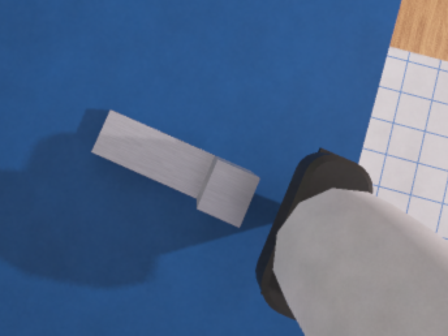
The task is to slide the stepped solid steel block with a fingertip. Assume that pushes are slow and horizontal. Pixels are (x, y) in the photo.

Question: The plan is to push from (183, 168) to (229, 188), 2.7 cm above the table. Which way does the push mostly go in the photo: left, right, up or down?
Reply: right

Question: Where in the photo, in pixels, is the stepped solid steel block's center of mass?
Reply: (200, 176)

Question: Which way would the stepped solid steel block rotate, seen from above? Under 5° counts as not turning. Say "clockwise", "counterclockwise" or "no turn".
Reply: no turn
